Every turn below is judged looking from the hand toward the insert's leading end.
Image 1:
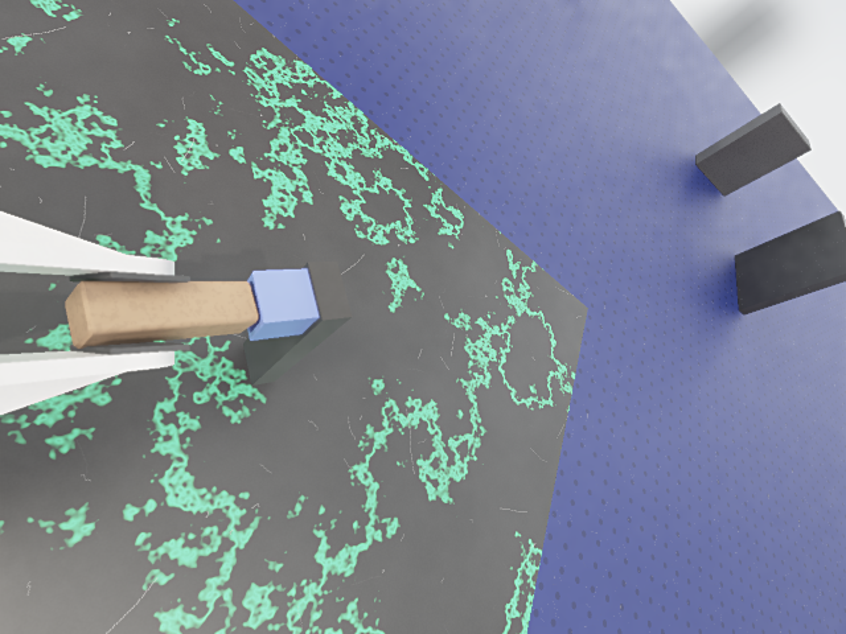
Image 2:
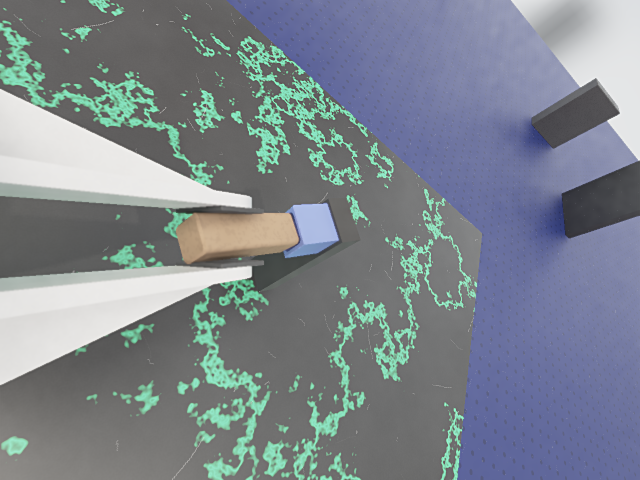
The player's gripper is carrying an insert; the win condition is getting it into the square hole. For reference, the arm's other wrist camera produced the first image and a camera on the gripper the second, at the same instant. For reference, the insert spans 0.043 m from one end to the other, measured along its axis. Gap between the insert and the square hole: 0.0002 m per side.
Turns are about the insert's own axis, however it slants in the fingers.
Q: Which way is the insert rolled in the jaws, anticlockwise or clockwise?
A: Anticlockwise
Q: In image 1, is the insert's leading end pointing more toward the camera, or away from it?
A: Away
